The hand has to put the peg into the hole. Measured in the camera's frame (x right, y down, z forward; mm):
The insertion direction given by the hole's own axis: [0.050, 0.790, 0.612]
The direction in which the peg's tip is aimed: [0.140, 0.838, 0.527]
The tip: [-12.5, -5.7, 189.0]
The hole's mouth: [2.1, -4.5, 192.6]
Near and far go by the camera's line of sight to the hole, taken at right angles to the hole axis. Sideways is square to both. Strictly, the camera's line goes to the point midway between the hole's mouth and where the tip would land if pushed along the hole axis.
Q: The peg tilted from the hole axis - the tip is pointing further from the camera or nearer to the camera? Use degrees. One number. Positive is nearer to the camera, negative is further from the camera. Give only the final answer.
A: 6

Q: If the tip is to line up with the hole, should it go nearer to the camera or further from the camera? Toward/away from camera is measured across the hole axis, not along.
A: further

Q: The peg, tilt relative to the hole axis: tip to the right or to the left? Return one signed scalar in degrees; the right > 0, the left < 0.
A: 5

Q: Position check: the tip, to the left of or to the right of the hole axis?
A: left
